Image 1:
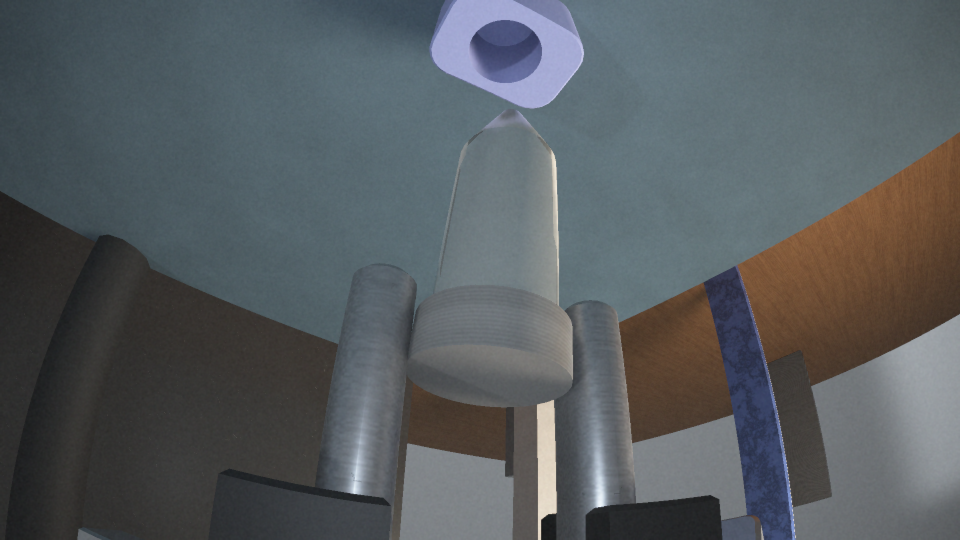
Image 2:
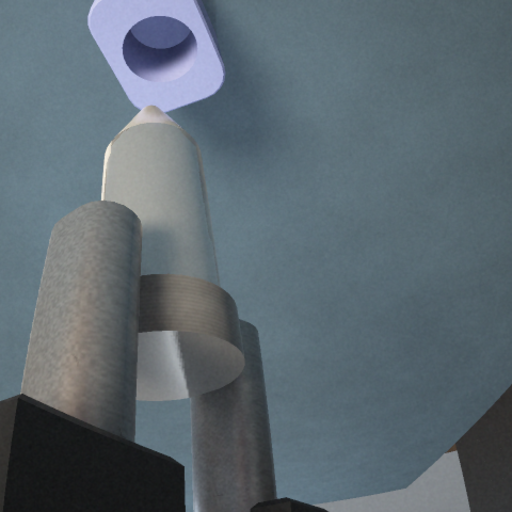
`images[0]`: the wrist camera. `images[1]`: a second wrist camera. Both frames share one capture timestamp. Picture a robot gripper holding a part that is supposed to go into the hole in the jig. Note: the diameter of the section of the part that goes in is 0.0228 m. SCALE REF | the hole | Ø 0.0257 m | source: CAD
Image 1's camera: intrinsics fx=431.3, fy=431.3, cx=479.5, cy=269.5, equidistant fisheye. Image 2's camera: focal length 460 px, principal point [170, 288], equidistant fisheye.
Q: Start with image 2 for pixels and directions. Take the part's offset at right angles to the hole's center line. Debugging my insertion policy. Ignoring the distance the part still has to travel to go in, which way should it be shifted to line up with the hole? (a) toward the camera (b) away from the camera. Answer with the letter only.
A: a

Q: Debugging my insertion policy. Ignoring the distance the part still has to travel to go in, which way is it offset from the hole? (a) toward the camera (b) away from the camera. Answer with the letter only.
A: b

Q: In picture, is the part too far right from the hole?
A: No

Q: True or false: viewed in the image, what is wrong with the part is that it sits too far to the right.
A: False

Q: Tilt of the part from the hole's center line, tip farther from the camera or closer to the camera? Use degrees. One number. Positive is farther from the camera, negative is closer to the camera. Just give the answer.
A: -3

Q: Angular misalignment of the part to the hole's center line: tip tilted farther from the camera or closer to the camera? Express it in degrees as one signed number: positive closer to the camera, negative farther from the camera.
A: 3

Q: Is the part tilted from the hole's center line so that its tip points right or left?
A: Left

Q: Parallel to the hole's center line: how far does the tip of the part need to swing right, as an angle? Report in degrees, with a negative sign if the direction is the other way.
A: 3

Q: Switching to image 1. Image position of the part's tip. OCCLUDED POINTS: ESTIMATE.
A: [511, 117]

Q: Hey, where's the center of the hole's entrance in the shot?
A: [505, 52]

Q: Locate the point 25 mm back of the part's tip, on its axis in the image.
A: [506, 178]

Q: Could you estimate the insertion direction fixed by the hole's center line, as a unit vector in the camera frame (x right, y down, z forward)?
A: [0.03, -0.82, 0.57]

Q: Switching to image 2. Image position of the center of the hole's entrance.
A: [159, 50]

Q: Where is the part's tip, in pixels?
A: [151, 114]

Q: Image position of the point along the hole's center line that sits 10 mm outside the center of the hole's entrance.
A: [159, 61]

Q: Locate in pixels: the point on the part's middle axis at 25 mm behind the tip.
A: [153, 174]

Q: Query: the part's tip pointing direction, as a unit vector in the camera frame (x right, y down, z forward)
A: [-0.05, -0.82, 0.57]

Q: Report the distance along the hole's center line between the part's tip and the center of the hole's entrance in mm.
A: 43.4 mm

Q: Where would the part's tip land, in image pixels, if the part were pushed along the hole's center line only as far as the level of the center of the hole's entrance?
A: [154, 52]

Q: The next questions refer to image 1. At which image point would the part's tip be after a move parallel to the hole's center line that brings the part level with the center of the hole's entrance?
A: [508, 48]
